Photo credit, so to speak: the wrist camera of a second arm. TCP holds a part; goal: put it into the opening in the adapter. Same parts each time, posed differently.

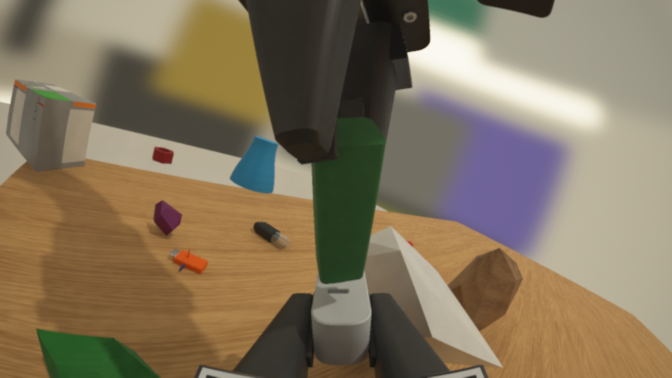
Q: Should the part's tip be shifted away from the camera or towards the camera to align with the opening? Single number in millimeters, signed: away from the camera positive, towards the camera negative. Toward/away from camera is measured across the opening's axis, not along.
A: -2

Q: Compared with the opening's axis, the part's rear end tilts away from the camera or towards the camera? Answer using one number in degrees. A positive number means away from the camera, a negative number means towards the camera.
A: -29

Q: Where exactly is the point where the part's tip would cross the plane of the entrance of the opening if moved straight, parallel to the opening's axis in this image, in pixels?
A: (338, 288)

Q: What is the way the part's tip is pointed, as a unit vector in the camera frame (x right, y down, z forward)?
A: [-0.04, 0.77, 0.63]

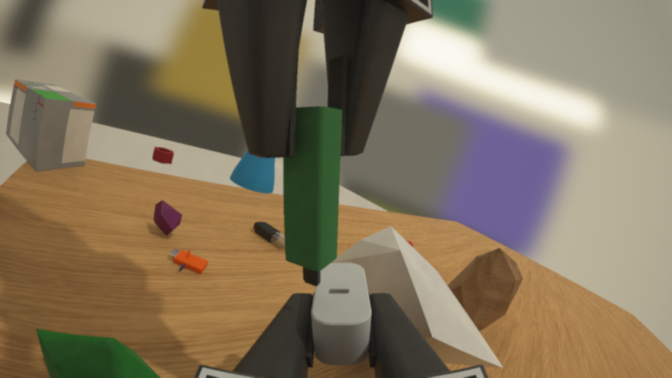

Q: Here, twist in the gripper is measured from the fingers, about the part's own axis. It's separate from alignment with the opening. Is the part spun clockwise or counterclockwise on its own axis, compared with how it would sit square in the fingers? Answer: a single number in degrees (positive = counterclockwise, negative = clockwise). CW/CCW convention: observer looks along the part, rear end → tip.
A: 22

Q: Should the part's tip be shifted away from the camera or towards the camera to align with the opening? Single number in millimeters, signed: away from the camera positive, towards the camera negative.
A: 0

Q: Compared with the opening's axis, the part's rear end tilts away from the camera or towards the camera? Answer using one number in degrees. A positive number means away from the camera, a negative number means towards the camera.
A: -2

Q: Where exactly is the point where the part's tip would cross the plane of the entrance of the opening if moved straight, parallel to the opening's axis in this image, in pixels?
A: (312, 291)

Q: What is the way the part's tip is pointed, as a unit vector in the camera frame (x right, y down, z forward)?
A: [-0.04, 0.98, 0.21]

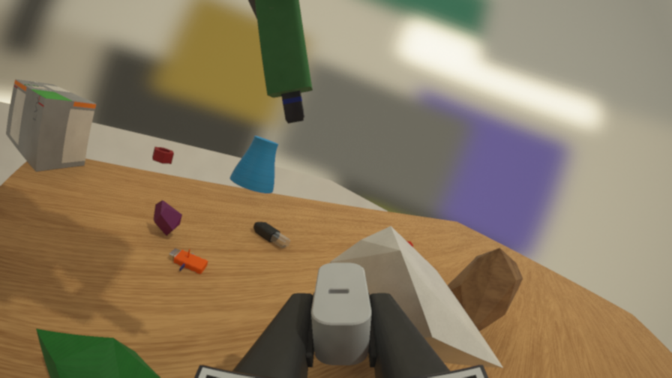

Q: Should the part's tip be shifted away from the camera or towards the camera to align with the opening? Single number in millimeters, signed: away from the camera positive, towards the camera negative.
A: -6

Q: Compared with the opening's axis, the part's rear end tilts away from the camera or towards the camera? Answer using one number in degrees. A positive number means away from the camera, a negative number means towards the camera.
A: -4

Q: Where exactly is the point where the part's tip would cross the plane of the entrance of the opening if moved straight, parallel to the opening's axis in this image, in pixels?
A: (301, 282)

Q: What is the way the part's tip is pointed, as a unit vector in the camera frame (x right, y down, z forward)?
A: [0.15, 0.95, 0.27]

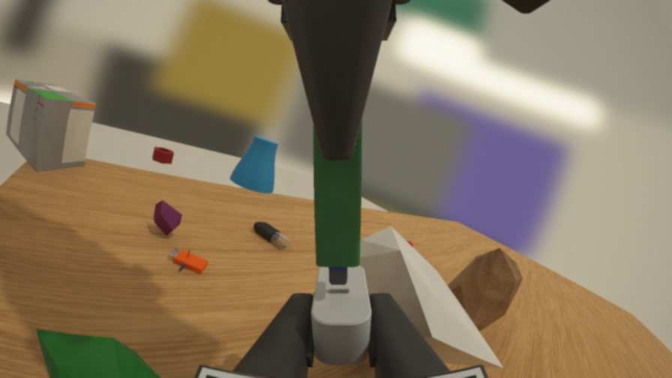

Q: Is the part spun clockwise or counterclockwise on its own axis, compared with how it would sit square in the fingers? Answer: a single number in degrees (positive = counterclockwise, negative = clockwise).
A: 0

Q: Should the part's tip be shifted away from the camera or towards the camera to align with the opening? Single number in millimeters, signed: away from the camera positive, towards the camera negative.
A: 0

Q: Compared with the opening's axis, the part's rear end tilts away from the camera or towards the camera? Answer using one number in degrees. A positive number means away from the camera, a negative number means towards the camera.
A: 0

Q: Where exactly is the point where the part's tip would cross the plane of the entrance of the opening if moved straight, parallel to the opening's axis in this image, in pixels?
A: (338, 290)

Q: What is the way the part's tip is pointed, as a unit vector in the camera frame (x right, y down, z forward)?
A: [0.00, 0.98, 0.18]

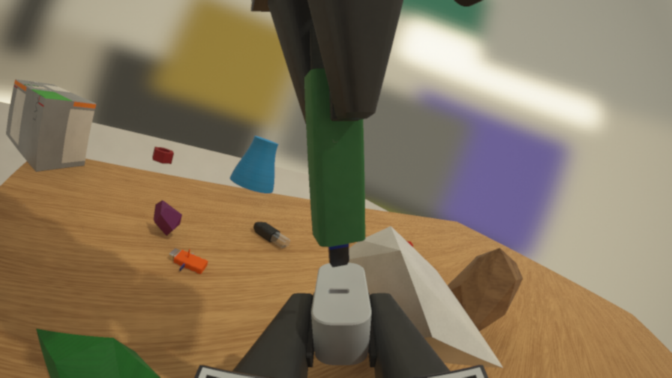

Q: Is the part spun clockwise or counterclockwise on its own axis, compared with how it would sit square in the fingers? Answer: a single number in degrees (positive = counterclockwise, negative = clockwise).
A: -5

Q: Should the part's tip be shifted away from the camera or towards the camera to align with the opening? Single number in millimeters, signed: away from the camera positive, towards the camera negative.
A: 4

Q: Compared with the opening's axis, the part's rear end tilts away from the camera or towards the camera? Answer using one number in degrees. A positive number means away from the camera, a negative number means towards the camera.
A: -1

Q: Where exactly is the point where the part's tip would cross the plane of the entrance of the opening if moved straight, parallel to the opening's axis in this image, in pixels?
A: (339, 298)

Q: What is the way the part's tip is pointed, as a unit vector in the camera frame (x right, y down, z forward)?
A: [0.04, 0.98, 0.21]

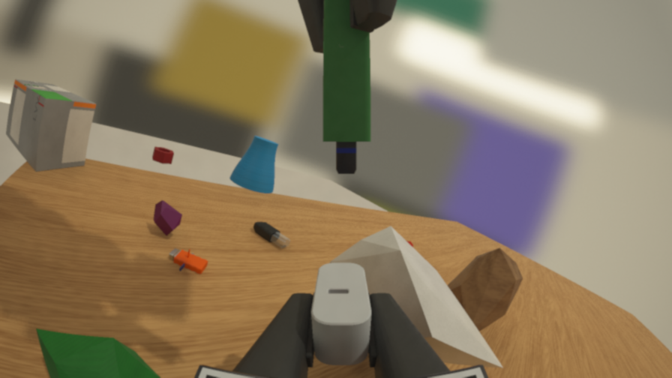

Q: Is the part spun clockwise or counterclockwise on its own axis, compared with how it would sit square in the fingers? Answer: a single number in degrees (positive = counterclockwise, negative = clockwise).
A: -29

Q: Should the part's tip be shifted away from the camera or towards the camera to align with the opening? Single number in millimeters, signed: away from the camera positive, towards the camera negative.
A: -2

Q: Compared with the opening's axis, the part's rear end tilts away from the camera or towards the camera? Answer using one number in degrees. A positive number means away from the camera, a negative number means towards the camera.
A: 0

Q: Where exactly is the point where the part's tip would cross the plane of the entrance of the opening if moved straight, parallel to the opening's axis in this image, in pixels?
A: (345, 288)

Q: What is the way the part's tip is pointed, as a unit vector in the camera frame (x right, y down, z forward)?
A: [0.00, 0.98, 0.18]

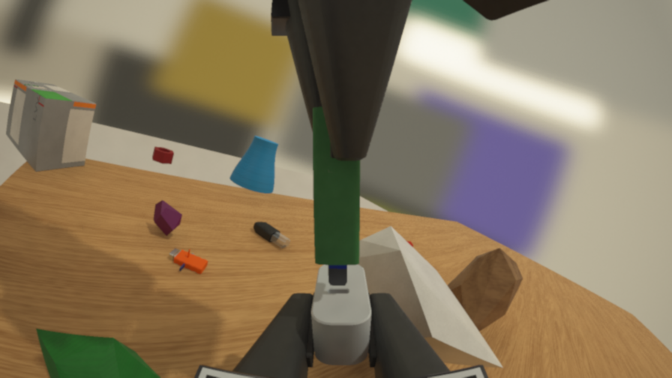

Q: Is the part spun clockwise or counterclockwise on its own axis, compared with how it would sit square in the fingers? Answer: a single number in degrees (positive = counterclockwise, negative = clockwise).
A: -16

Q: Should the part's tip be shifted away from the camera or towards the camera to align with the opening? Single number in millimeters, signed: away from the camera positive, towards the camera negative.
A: 1

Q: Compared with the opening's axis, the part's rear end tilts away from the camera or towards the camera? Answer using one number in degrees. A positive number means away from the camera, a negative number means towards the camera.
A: 5

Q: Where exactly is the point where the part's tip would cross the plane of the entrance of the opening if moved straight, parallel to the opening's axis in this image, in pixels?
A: (337, 293)

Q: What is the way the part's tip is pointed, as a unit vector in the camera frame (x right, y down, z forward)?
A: [0.00, 0.99, 0.10]

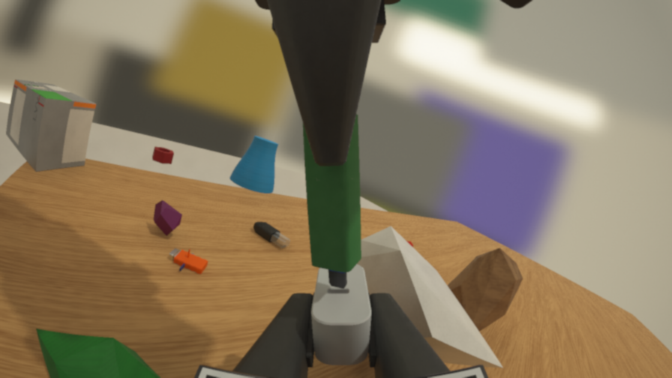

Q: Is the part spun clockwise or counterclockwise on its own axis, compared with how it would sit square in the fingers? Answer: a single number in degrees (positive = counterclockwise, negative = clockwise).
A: -25

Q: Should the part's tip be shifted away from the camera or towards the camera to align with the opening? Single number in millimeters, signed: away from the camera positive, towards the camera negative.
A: 0

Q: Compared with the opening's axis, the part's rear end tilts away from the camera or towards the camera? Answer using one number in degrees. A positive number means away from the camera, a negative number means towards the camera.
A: 0

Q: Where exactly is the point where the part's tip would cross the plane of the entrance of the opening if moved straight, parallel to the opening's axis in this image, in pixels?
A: (338, 290)

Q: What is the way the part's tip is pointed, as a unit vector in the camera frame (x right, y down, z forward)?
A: [0.04, 0.98, 0.19]
